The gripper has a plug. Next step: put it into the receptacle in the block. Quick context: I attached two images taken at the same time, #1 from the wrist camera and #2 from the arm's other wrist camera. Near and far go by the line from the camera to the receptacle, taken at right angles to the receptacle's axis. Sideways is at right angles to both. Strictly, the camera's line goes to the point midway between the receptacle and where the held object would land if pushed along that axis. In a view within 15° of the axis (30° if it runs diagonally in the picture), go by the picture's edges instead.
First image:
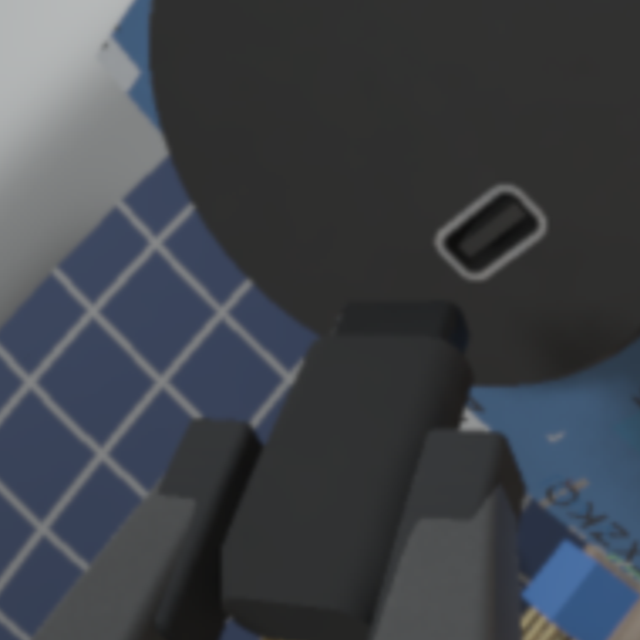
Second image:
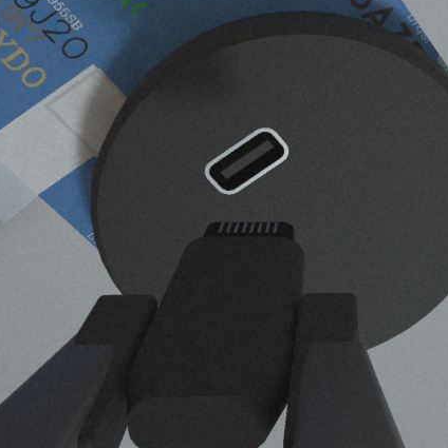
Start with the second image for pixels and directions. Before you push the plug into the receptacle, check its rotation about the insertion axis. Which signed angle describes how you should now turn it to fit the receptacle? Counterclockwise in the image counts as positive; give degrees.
+36°
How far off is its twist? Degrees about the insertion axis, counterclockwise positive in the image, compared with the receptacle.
-36
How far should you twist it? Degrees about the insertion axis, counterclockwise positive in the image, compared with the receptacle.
+36
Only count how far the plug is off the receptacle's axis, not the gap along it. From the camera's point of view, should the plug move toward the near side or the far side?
Toward the near side.
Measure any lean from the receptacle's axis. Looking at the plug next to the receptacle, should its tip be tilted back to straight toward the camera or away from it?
Its tip should be tilted back toward the camera.
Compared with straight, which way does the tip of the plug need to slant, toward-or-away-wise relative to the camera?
Toward the camera
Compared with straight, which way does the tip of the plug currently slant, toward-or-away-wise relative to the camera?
Away from the camera
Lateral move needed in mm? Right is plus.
-1.9 mm
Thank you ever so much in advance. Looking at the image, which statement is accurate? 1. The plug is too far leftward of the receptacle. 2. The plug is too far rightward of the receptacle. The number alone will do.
2
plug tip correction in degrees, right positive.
-6
